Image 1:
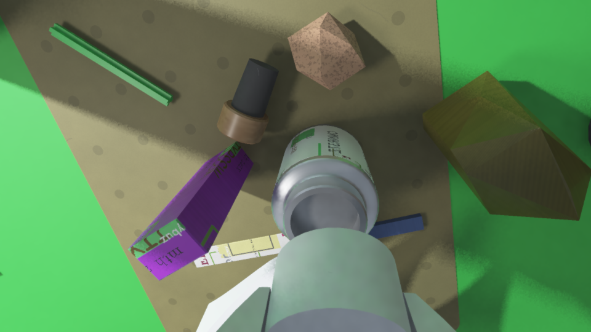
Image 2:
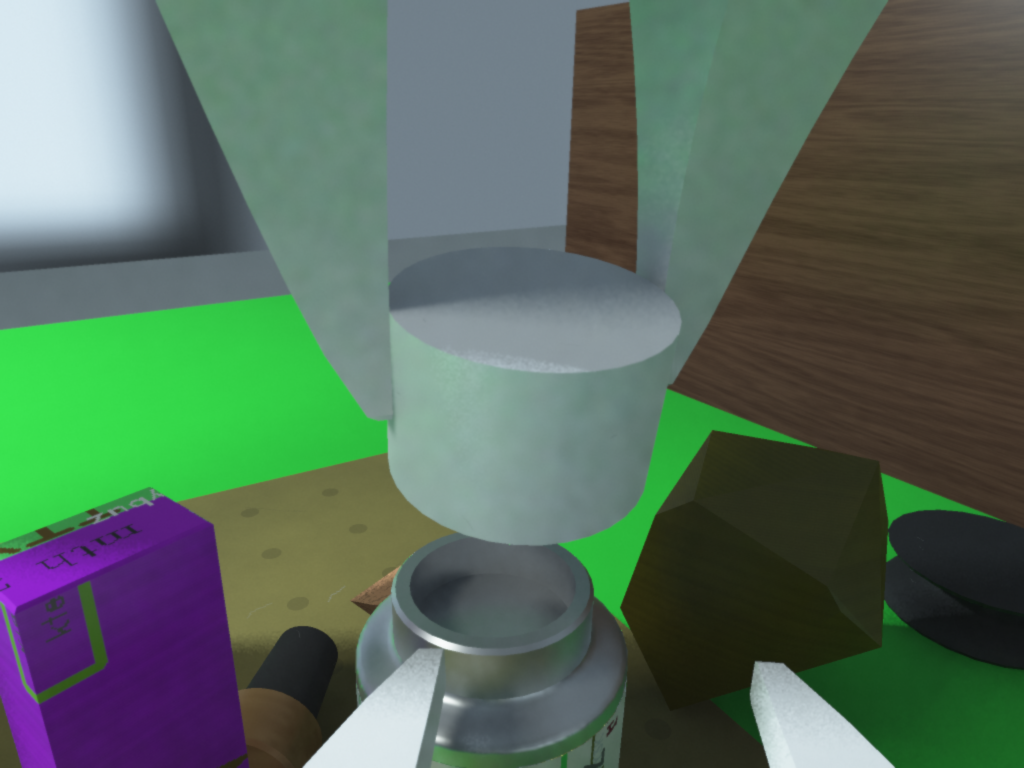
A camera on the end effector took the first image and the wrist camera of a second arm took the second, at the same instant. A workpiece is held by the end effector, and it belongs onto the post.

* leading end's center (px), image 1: [334, 270]
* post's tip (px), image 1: [324, 223]
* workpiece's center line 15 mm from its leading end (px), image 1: [335, 306]
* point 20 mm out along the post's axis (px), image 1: [325, 251]
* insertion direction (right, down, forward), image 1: [0.07, -0.38, 0.92]
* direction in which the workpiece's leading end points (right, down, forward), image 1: [0.07, -0.55, 0.83]
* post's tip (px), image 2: [493, 580]
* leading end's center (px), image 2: [518, 455]
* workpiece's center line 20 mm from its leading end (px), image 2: [528, 356]
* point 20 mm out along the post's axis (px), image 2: [494, 488]
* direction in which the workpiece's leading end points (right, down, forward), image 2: [-0.08, 0.85, 0.51]
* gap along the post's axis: 27.6 mm
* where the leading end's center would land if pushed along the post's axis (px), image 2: [514, 586]
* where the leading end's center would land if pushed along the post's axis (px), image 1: [332, 229]

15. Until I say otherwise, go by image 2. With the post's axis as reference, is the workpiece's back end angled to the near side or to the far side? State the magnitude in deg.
11 deg to the near side

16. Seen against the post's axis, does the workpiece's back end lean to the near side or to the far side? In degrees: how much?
11 deg to the near side

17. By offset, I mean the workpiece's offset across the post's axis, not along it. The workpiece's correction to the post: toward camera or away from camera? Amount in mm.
Away from camera, 1.6 mm.

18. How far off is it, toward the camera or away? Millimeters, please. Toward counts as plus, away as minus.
+1.6 mm

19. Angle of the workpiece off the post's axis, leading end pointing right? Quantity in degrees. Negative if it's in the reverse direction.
-3
